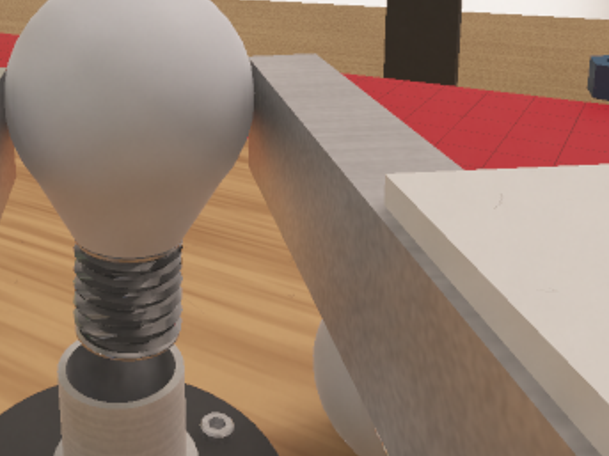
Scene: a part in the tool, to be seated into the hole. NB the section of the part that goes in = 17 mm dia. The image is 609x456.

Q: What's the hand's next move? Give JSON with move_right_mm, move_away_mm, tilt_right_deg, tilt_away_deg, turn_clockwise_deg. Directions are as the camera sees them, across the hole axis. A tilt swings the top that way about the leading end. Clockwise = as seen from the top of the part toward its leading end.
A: {"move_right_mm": -1.4, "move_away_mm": 2.4, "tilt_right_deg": -3, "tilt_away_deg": 1, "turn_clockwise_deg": 0}
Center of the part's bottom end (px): [127, 329]
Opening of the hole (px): [120, 364]
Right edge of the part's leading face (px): [176, 329]
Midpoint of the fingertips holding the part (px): [129, 114]
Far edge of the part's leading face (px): [125, 302]
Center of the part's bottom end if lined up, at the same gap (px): [118, 321]
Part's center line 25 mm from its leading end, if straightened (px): [120, 179]
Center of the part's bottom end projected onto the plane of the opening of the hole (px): [129, 373]
